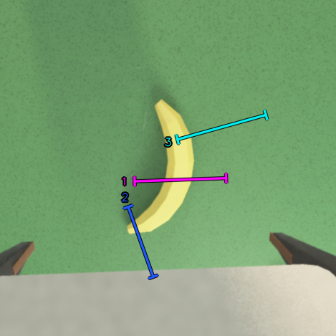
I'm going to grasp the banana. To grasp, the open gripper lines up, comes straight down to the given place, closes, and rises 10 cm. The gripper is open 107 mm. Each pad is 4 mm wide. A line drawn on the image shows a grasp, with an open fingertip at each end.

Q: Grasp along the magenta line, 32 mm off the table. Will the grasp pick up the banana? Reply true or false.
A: false
